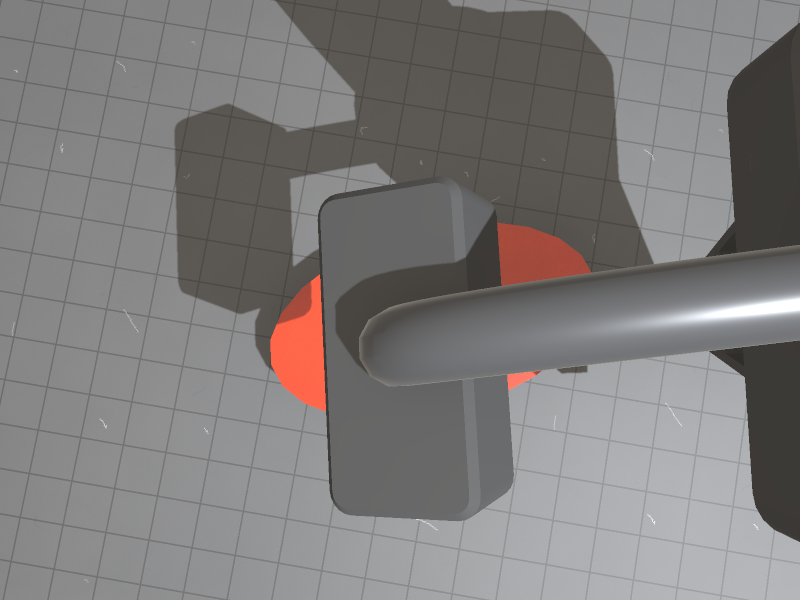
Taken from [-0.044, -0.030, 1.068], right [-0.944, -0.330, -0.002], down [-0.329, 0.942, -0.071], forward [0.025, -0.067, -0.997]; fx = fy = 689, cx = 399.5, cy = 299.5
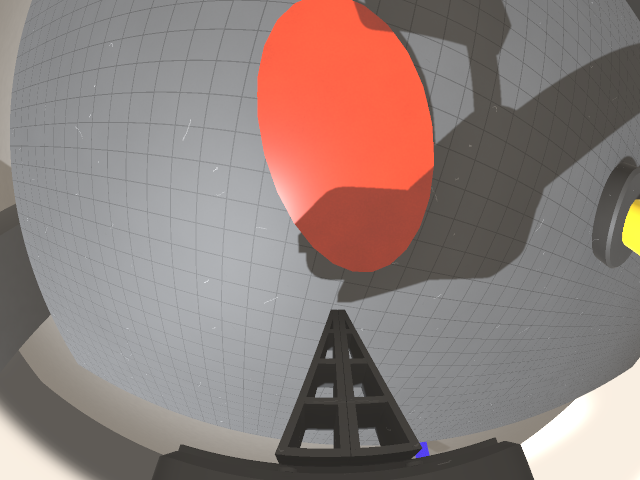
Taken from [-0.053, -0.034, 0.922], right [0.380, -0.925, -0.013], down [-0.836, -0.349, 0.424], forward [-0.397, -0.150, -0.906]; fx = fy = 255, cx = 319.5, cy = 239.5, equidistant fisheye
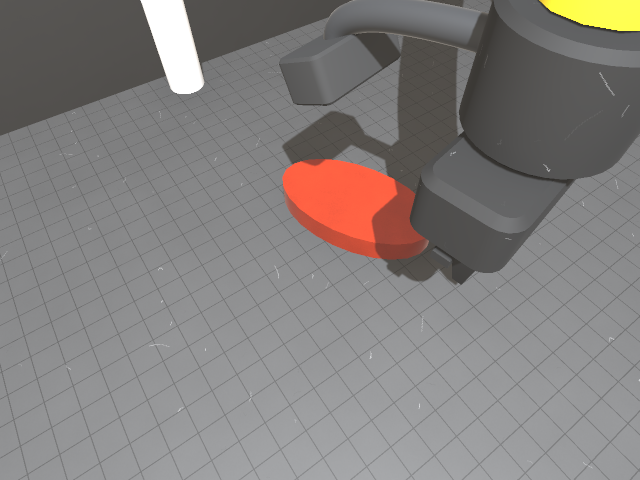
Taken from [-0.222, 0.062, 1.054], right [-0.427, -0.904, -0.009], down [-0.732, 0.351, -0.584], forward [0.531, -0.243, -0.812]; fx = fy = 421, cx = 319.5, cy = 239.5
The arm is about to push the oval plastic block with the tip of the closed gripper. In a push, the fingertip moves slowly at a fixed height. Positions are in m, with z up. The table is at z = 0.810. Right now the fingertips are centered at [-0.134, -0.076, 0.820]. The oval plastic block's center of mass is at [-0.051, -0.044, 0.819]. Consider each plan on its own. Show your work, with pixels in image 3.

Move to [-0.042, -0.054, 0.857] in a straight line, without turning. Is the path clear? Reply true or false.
Path of the gripper's tip: [459, 278] to [364, 154]
Height above the table: 0.010 m to 0.047 m
Nothing is in the way.
Answer: true

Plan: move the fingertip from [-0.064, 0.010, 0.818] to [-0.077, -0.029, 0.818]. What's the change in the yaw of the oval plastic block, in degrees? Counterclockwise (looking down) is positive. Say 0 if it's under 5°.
Center of mass: [354, 206]
Path: [294, 245] to [352, 239]
Looking along the push, its line passes 0.029 m right of the center of mass.
Pushing on the right turns it counterclockwise.
Answer: 15
